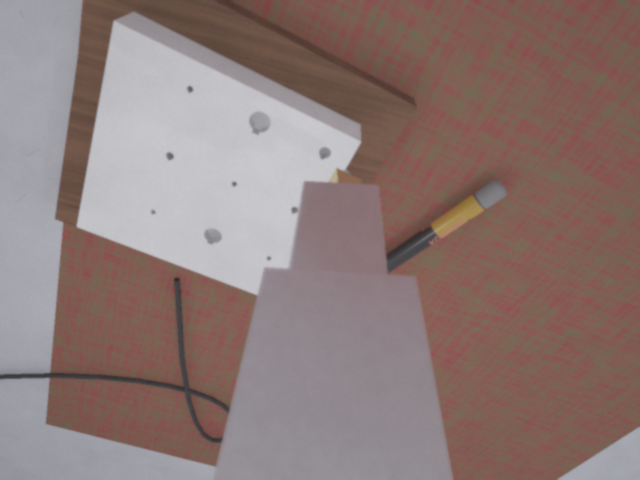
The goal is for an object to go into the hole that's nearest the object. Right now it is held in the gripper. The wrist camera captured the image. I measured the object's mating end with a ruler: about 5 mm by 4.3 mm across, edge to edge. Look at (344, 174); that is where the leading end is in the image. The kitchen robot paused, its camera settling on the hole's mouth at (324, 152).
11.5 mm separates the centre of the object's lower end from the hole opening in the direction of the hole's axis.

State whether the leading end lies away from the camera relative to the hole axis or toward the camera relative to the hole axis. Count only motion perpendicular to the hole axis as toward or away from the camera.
away
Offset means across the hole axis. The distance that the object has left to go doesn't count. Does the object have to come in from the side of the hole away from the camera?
Yes
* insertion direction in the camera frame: [0.05, -0.60, 0.80]
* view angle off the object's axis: 27 degrees
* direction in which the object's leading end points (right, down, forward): [0.05, -0.60, 0.80]
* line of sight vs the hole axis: 25 degrees
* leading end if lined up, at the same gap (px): (323, 165)
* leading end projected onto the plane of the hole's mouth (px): (344, 161)
